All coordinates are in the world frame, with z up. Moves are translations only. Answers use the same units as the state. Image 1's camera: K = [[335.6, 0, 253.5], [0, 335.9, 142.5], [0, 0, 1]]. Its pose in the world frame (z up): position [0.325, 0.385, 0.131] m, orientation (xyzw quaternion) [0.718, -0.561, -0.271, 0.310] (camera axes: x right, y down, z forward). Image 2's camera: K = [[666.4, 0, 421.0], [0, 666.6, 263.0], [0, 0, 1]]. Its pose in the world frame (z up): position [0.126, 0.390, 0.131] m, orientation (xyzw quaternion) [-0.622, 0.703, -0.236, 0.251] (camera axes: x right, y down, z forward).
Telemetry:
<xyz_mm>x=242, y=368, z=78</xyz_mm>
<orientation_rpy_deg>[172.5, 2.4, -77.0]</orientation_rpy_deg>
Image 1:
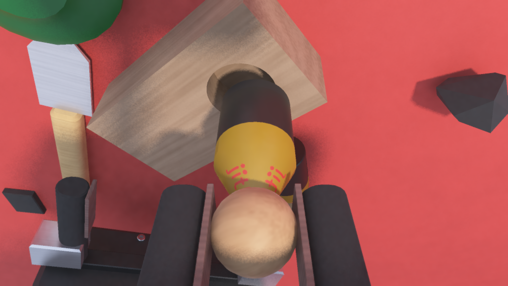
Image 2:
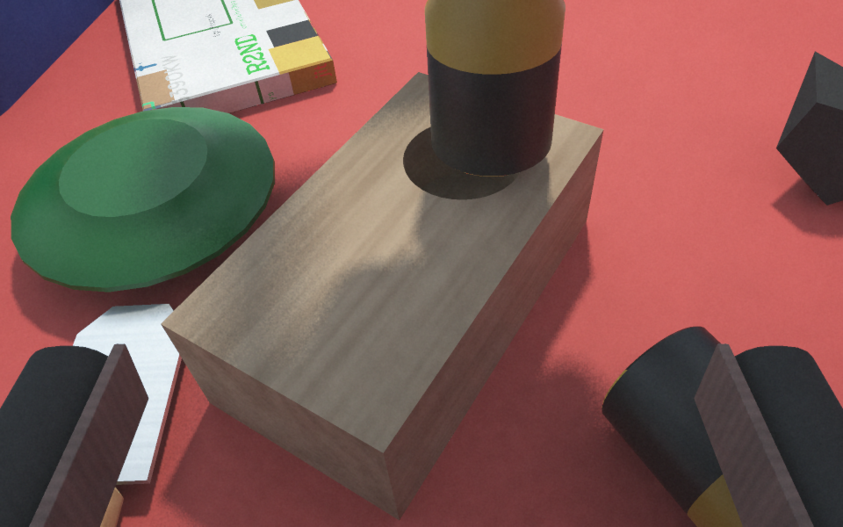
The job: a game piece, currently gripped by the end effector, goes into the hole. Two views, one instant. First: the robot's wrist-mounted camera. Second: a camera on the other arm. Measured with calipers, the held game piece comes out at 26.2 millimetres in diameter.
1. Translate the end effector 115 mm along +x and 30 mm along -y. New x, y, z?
x=357, y=338, z=78
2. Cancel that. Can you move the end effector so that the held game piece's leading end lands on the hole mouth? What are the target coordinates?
x=243, y=374, z=73
